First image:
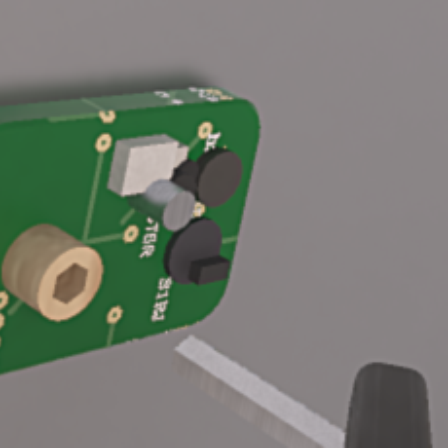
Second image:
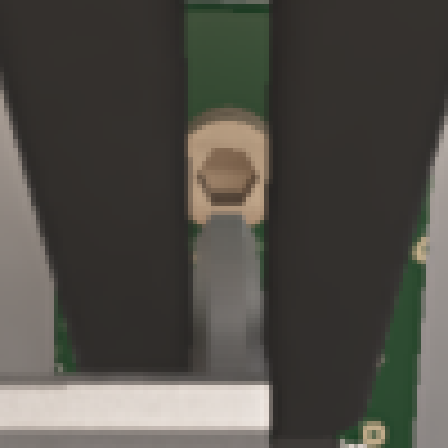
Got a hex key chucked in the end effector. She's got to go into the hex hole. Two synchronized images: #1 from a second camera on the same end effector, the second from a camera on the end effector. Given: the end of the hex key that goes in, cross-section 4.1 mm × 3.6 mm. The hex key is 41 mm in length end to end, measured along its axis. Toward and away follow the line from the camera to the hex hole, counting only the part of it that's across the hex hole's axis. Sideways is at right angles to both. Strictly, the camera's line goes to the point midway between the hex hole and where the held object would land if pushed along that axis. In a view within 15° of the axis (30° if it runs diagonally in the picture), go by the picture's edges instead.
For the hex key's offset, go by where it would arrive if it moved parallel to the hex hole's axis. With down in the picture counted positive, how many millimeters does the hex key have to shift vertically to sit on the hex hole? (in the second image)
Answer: -1 mm
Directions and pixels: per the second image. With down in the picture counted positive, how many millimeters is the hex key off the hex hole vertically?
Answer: 1 mm
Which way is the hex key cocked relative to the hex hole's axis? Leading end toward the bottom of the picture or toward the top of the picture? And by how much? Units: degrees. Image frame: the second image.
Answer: 0.0°
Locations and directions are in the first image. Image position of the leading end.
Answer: (185, 353)
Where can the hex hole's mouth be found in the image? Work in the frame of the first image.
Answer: (70, 283)
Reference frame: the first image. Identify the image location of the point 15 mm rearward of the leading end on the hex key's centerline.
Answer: (298, 427)
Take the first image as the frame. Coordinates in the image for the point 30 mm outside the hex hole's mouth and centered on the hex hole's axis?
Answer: (282, 422)
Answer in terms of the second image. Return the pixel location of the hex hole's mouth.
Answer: (227, 177)
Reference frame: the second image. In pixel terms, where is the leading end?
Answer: (226, 240)
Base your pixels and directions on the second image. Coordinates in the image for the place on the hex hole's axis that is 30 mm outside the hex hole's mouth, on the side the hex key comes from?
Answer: (228, 279)
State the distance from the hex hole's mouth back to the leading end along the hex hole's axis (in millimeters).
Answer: 16 mm
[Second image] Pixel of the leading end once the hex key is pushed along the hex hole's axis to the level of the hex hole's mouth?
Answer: (225, 188)
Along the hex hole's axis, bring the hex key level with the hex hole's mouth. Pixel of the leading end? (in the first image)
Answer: (76, 283)
